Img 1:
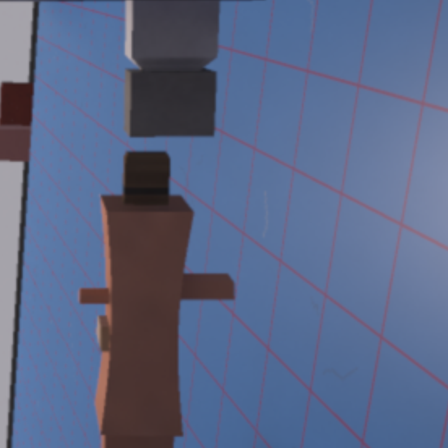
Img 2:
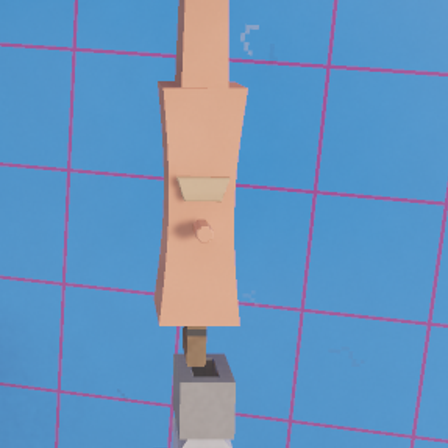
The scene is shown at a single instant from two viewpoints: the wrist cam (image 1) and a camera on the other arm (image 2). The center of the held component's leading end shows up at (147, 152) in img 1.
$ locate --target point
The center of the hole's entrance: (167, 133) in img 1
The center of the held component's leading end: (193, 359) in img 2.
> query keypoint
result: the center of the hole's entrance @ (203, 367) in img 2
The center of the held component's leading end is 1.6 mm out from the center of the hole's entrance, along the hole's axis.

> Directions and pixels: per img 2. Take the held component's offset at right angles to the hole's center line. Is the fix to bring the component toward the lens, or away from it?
Away from the lens, 2.2 mm.

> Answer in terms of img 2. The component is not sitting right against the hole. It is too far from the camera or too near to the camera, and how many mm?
Too near to the camera, by 2.2 mm.

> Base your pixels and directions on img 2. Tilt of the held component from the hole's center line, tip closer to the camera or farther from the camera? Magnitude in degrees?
farther, 1°

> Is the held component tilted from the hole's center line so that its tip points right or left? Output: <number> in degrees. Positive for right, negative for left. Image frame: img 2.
0

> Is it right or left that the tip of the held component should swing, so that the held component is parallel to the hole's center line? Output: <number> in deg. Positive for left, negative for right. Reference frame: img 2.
0

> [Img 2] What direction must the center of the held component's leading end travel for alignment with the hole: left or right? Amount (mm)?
right, 0.9 mm
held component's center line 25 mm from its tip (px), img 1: (137, 401)
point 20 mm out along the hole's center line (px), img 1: (161, 334)
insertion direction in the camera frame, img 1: [-0.01, -0.97, -0.22]
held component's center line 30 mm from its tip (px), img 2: (201, 49)
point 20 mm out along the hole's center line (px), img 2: (207, 170)
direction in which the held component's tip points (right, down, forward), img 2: [0.00, 0.99, 0.17]
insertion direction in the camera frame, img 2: [0.00, 0.99, 0.16]
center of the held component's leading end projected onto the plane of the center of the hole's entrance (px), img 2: (193, 375)
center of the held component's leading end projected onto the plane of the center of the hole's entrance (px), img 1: (147, 134)
